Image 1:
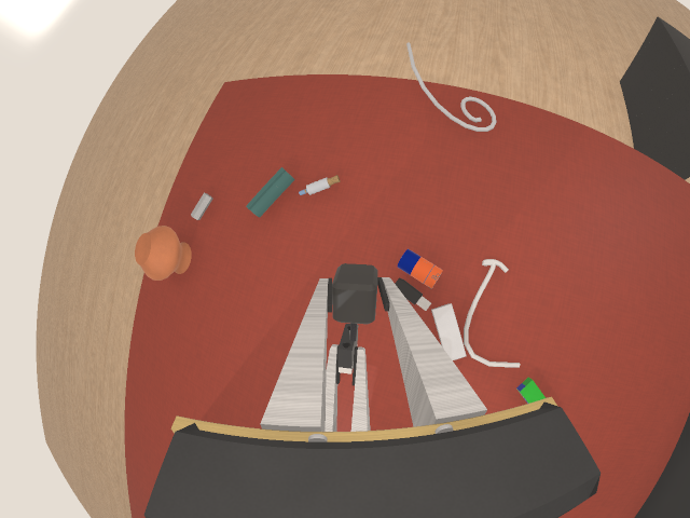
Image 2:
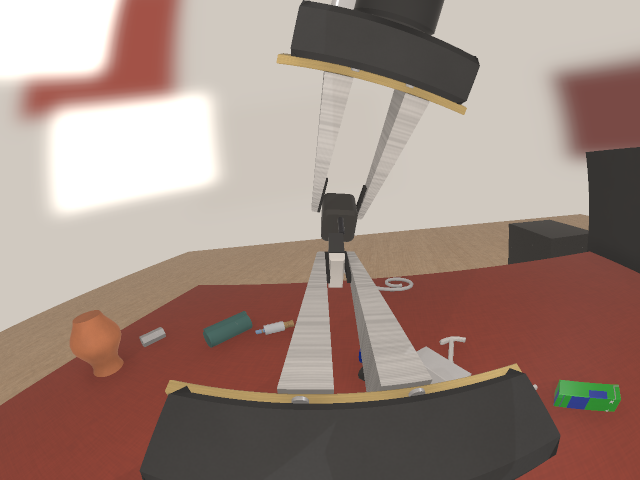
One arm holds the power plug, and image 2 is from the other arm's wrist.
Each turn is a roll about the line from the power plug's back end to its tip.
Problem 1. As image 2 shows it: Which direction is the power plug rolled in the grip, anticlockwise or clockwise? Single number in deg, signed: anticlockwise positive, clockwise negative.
+9

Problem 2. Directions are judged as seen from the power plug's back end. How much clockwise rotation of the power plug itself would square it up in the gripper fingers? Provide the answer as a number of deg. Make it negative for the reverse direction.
-9

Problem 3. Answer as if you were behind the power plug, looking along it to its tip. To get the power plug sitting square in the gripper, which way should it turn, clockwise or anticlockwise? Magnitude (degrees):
Anticlockwise, 9 deg
